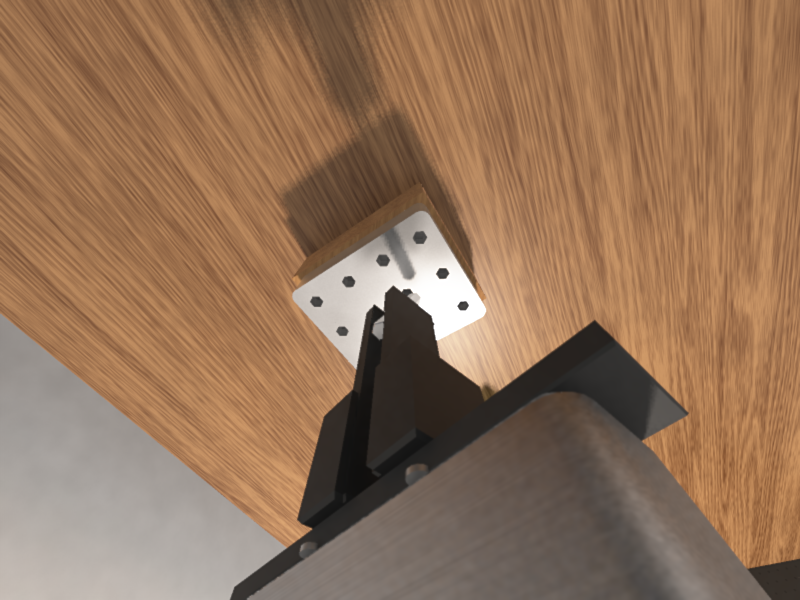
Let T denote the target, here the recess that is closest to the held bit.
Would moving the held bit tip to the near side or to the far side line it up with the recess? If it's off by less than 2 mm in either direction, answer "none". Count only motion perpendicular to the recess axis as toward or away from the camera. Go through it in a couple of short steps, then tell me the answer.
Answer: Tip at (415, 298), recess at (407, 294)
Gap along the axis ≈ 11.4 mm
Pushed straight in, it lands at (414, 289)
Its miss has a component of 3.7 px to the near side
Scale that way ≈ 1.49 px/mm
Offset = 3.7 / 1.49 = 2.5 mm
So: far side
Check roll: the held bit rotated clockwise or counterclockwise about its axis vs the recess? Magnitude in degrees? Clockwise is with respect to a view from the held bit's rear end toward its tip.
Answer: 16° counterclockwise
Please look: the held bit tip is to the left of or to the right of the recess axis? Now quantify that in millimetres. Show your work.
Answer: Tip at (415, 298), recess at (407, 294)
Gap along the axis ≈ 11.4 mm
Pushed straight in, it lands at (414, 289)
Its miss has a component of 7.3 px right
Scale that way ≈ 1.66 px/mm
Offset = 7.3 / 1.66 = 4.4 mm
So: 4.4 mm right
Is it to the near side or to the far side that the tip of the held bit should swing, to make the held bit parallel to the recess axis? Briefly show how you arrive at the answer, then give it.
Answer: Tip at (415, 298)
50 mm back along its center line: (391, 321)
If it were straight, that would be at (420, 352)
The difference has a component of 28.7 px to the near side
At about 1.95 px/mm, that's 28.7 / 1.95 = 14.7 mm
Its rear end leans asin(14.7 / 50) = 17° that way, so its tip points to the far side
So: near side
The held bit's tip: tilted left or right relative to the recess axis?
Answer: right
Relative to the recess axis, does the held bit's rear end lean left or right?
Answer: left
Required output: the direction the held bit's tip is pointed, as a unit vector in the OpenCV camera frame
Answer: [0.24, -0.19, 0.95]
